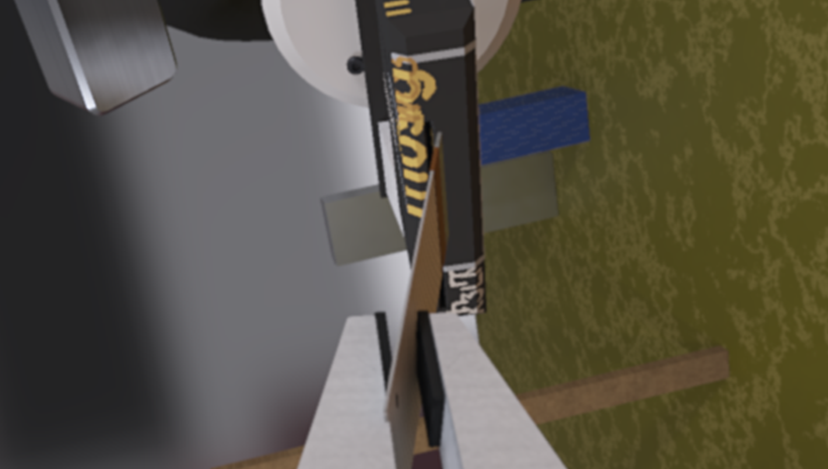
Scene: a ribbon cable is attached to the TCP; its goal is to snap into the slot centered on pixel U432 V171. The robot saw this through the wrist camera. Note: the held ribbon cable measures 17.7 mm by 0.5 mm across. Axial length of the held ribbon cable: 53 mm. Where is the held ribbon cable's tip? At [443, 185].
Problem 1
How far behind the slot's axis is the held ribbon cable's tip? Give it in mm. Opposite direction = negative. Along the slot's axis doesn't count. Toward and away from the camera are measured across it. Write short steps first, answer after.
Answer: Tip at [443, 185], slot at [432, 171]
Gap along the axis ≈ 17.0 mm
Pushed straight in, it lands at [429, 130]
Its miss has a component of 40.0 px toward the viewer
Scale that way ≈ 5.28 px/mm
Offset = 40.0 / 5.28 = 7.6 mm
=> -7.6

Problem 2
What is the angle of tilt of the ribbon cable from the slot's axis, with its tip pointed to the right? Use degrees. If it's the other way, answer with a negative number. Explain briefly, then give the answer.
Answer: Tip at [443, 185]
50 mm back along its center line: [397, 443]
If it were straight, that would be at [510, 436]
The difference has a component of 110.5 px to the left
At about 9.47 px/mm, that's 110.5 / 9.47 = 11.7 mm
Its tail end leans asin(11.7 / 50) = 14° that way, so its tip points to the right
=> 14

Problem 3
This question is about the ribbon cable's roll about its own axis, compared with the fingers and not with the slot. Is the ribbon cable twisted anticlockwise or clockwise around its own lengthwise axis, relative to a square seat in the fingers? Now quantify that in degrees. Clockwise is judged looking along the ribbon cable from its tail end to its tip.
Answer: anticlockwise, 8°

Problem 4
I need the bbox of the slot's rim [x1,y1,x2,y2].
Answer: [424, 121, 439, 217]

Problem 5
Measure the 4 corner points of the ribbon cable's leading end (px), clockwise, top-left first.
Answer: [437, 133], [441, 133], [448, 233], [445, 233]

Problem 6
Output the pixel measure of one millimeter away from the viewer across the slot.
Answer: 5.1

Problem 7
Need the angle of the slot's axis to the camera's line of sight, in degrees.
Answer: 32°

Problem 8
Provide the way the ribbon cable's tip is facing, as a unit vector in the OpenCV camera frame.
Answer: [0.19, -0.67, 0.72]
